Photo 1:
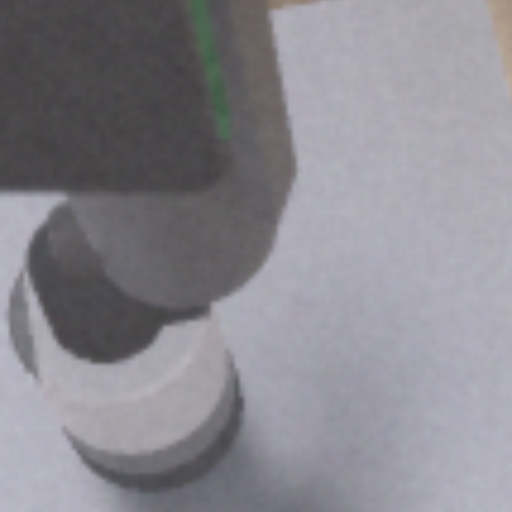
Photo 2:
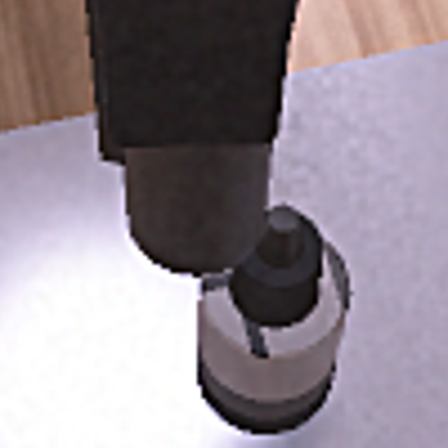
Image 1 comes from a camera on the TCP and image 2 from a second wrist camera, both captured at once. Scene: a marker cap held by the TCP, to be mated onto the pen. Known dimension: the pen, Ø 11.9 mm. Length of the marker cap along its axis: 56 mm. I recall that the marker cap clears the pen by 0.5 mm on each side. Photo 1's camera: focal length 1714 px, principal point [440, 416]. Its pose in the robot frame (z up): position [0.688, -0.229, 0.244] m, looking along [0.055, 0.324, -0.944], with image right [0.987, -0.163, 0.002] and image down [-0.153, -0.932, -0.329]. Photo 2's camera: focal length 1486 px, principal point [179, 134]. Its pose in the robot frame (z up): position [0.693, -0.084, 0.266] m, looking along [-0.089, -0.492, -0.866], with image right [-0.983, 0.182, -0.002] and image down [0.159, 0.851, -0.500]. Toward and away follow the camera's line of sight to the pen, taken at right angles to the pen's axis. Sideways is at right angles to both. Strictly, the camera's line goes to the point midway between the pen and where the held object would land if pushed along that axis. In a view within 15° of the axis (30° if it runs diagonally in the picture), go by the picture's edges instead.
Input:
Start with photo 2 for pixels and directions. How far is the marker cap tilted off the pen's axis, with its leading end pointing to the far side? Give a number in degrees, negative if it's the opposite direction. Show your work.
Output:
If it were straight, the marker cap would be seen about 27° from end-on
It's seen about 30° from end-on
Its rear end leans 30 - 27 = 3° to the far side, so its leading end points to the near side
Answer: -3
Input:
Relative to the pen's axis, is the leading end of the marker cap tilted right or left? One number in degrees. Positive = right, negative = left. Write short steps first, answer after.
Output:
Leading end at [196, 215]
10 mm back along its center line: [196, 171]
If it were straight, that would be at [197, 175]
The difference has a component of 0.7 px left
At about 8.91 px/mm, that's 0.7 / 8.91 = 0.1 mm
Its rear end leans asin(0.1 / 10) = 1° that way, so its leading end points right
Answer: 1
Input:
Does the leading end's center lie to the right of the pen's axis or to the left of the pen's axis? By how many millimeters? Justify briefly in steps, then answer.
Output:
Leading end at [196, 215], pen at [283, 218]
Gap along the axis ≈ 0.5 mm
Pushed straight on, it lands at [196, 217]
Its miss has a component of 86.7 px left
Scale that way ≈ 8.46 px/mm
Offset = 86.7 / 8.46 = 10.2 mm
Answer: Left, 10.2 mm
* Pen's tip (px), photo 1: [67, 220]
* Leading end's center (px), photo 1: [184, 220]
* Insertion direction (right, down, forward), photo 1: [0.00, 0.33, 0.94]
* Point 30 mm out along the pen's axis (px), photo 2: [300, 83]
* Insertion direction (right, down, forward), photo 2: [0.00, 0.50, 0.87]
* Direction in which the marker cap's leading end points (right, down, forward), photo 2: [0.01, 0.54, 0.84]
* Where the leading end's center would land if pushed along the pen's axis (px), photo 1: [185, 222]
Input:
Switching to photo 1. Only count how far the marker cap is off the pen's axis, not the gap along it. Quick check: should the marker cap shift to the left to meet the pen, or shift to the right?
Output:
It should shift to the left.
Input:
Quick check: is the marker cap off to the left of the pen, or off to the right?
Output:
It's off to the right.
